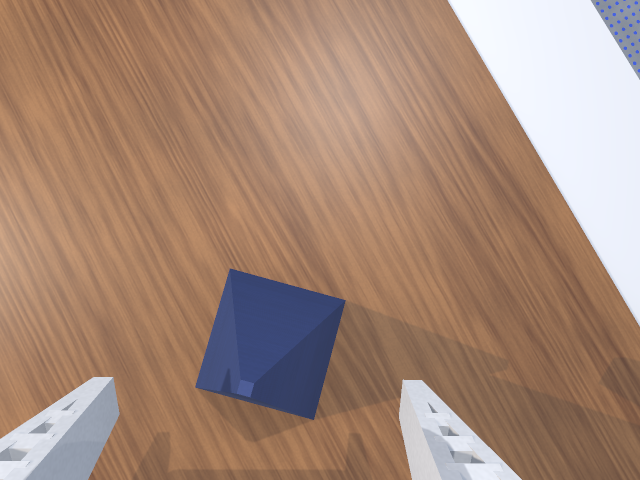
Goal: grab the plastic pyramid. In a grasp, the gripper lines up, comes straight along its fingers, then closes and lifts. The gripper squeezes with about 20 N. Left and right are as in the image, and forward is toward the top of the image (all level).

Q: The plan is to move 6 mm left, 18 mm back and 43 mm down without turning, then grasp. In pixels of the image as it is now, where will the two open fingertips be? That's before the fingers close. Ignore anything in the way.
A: [156, 418] and [352, 419]

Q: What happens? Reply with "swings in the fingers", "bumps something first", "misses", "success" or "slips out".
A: slips out

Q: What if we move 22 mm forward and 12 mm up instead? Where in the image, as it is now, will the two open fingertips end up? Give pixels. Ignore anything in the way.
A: [92, 291] and [412, 296]

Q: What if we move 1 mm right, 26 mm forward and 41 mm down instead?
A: [181, 275] and [374, 278]

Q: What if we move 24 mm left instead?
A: [0, 394] and [288, 396]

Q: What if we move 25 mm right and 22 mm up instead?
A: [215, 432] and [582, 434]

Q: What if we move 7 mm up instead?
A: [100, 405] and [408, 408]

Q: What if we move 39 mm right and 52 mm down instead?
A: [303, 352] and [482, 354]

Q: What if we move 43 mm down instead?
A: [178, 358] and [371, 360]
